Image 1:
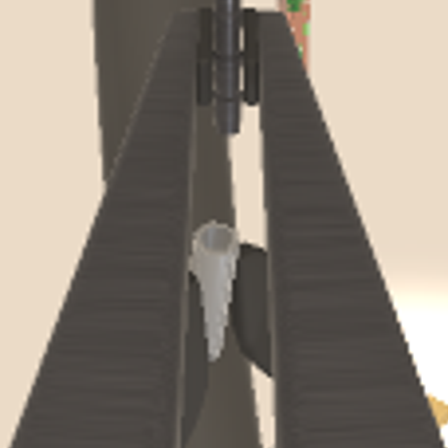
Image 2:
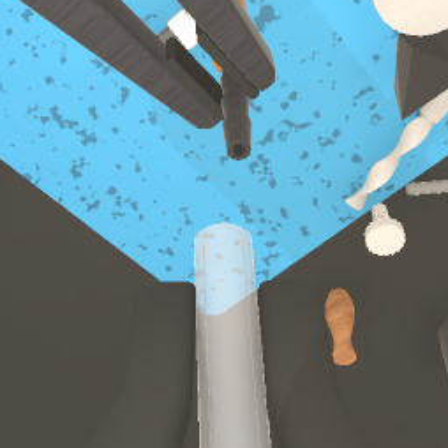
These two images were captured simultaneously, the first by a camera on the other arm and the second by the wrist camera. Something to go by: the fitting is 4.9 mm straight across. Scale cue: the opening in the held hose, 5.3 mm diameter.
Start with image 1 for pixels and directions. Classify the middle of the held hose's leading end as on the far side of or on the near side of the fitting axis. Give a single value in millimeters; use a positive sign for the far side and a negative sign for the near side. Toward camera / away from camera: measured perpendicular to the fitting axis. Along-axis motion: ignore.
-2.5

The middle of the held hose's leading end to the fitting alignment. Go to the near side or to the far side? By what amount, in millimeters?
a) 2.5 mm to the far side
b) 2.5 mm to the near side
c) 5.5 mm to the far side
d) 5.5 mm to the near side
a

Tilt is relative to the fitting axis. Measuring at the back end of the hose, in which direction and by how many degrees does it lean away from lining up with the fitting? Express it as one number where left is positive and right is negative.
+5°

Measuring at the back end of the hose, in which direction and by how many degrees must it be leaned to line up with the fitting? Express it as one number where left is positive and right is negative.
-5°

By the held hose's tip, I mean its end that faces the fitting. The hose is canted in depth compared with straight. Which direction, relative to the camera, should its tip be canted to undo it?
Away from the camera

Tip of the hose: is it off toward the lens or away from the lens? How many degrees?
Toward the lens, 9°

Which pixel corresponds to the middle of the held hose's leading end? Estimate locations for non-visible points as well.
(216, 238)

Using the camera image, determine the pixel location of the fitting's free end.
(227, 129)

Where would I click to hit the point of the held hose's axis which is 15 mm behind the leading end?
(209, 289)

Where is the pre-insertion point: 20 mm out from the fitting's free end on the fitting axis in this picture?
(227, 224)

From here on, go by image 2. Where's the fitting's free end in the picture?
(238, 150)

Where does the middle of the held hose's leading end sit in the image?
(222, 239)

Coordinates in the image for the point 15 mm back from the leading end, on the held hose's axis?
(228, 342)

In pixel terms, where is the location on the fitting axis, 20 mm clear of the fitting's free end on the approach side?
(245, 238)

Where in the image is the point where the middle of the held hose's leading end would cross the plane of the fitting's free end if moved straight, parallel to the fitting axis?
(219, 146)

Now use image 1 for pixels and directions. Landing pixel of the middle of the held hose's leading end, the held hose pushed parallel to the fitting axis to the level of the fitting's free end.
(215, 138)

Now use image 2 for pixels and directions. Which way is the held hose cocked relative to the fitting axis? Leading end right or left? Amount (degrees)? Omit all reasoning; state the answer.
1 degree left

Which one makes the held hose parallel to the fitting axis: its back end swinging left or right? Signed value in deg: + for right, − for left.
-1
